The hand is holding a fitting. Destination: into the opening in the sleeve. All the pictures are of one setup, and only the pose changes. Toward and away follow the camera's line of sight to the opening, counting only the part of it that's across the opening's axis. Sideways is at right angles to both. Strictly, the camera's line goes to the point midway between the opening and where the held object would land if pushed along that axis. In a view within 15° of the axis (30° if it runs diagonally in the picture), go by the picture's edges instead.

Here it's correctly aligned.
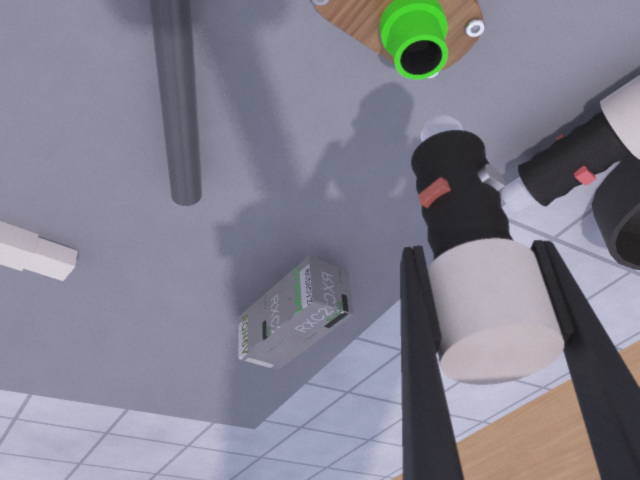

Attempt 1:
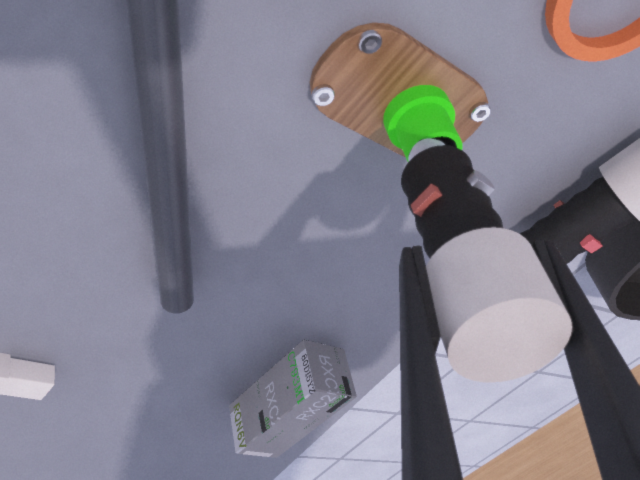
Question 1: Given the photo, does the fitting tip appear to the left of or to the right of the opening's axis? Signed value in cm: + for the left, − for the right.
0.19
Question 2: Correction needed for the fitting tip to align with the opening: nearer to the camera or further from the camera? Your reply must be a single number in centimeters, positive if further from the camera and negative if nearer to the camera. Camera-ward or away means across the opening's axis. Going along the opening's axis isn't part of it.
0.28
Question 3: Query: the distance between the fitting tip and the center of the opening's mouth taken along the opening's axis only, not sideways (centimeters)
0.09

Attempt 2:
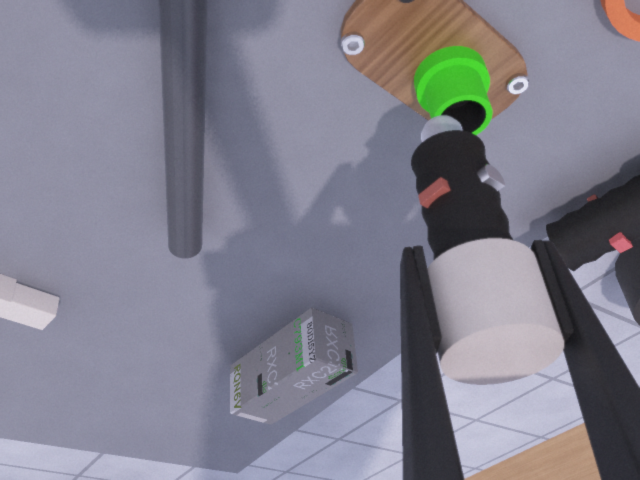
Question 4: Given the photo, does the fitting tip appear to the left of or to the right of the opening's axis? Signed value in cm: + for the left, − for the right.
0.58
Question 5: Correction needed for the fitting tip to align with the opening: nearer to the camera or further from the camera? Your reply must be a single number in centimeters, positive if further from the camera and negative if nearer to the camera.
-0.06
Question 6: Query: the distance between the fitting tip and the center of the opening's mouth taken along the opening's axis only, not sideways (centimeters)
0.02

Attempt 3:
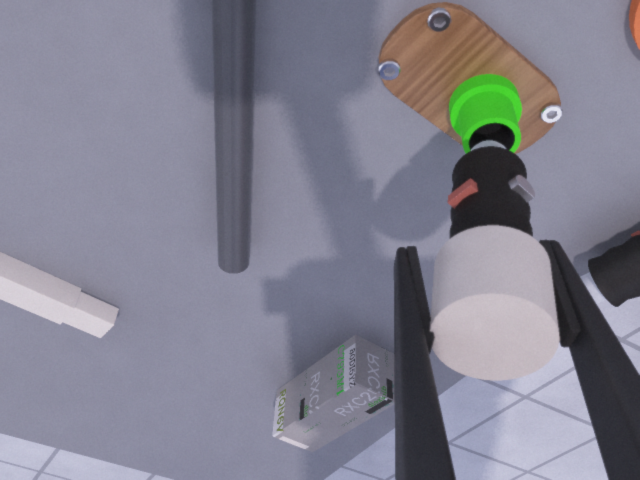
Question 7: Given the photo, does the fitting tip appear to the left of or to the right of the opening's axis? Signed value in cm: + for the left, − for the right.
0.14
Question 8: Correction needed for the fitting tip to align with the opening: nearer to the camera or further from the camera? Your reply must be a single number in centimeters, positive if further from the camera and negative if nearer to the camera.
-0.17
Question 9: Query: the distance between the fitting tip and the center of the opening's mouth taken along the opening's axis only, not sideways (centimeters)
0.27
